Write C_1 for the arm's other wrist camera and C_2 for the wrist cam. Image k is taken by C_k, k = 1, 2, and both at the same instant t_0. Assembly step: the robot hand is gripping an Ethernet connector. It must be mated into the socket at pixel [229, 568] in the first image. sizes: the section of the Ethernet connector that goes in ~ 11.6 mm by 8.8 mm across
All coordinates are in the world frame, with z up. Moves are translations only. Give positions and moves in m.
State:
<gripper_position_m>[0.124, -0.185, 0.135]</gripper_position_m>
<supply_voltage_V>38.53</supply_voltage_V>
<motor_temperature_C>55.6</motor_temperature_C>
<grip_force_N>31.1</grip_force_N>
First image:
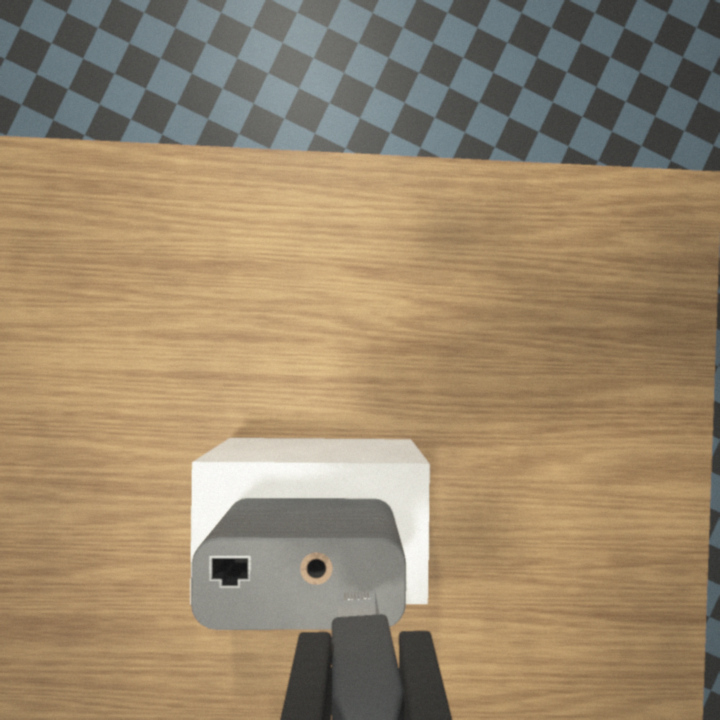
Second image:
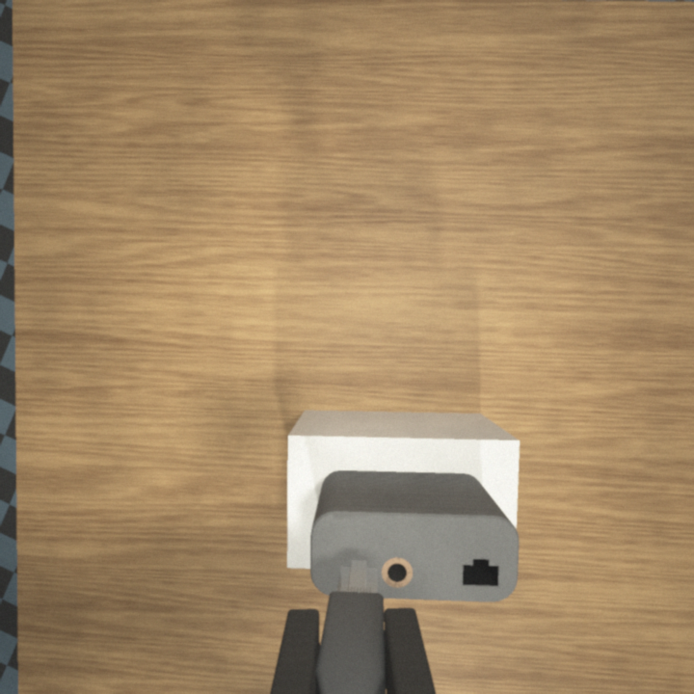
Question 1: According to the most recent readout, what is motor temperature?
55.6 C
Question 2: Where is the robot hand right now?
[0.124, -0.185, 0.135]
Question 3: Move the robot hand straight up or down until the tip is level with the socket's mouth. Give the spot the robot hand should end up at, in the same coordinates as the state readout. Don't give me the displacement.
[0.124, -0.185, 0.125]
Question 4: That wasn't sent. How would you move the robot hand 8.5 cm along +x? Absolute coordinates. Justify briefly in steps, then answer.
Now at [0.124, -0.185, 0.135]
Move by [0.085, 0.000, 0.000]
x: 0.124 + 0.085 = 0.209
y: -0.185 + 0.000 = -0.185
z: 0.135 + 0.000 = 0.135
=> [0.209, -0.185, 0.135]
